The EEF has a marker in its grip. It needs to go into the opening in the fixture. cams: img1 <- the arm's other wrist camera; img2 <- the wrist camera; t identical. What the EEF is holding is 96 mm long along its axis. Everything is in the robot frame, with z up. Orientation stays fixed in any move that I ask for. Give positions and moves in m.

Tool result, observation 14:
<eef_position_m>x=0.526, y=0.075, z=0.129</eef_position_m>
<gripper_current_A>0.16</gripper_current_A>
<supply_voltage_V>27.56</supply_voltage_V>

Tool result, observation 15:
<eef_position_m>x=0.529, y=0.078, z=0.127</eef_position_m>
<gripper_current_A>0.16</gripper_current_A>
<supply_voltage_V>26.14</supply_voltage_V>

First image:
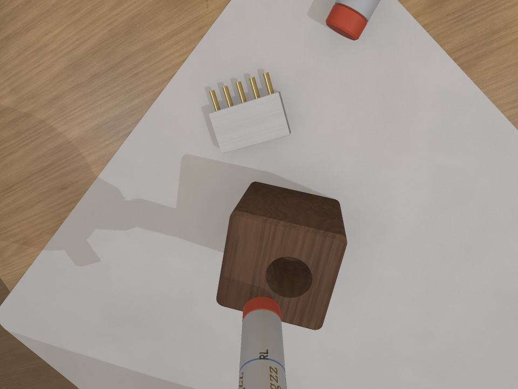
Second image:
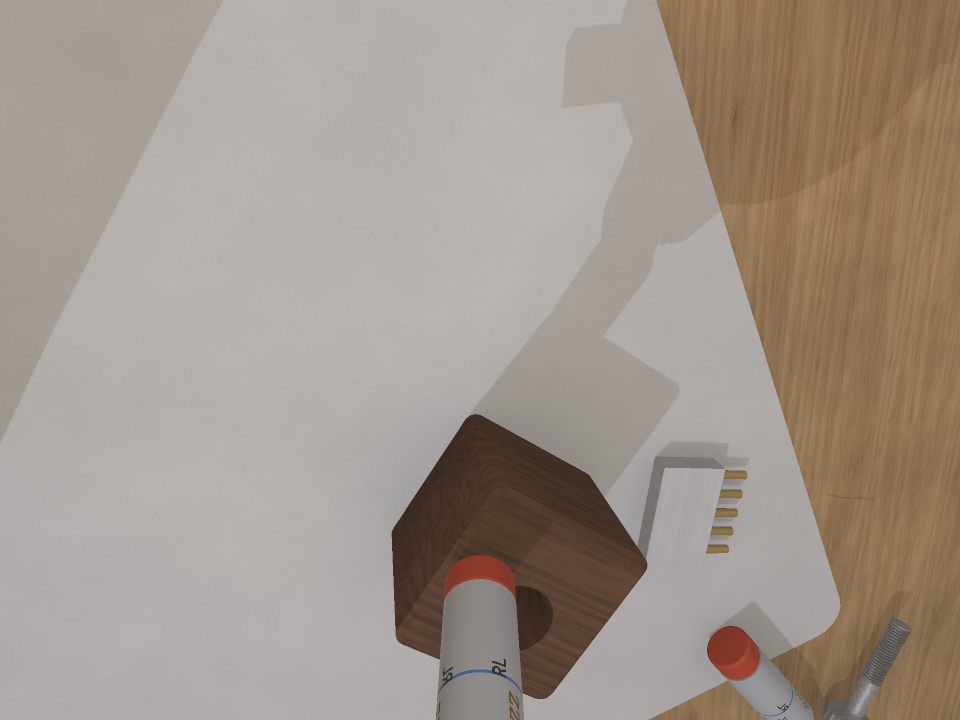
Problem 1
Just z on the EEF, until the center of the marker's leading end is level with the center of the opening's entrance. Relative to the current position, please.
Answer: x=0.000, y=0.000, z=-0.005
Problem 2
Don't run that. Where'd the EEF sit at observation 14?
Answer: x=0.526, y=0.075, z=0.129
